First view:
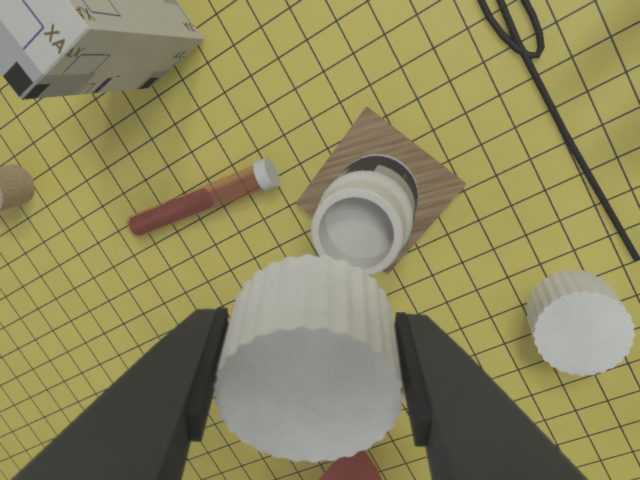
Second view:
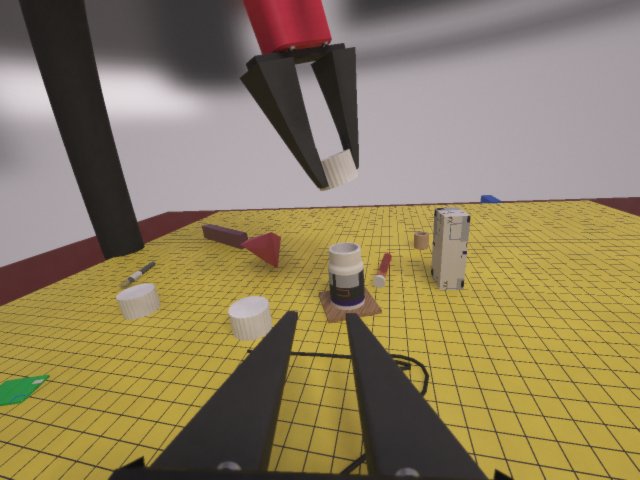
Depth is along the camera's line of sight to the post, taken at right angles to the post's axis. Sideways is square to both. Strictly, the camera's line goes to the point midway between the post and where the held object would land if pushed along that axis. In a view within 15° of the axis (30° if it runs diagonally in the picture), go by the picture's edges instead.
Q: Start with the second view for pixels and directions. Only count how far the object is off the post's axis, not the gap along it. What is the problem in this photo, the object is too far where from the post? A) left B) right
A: A

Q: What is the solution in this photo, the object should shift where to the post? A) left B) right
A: B

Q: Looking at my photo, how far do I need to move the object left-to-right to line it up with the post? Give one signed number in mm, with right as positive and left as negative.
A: +1.6 mm

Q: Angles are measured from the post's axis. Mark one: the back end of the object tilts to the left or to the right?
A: left

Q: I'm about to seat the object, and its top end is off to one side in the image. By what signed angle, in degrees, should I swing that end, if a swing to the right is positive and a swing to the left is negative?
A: 16.9°

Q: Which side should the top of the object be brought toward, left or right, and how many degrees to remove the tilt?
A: Right, 16.9°

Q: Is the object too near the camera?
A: No

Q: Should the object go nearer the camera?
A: Yes
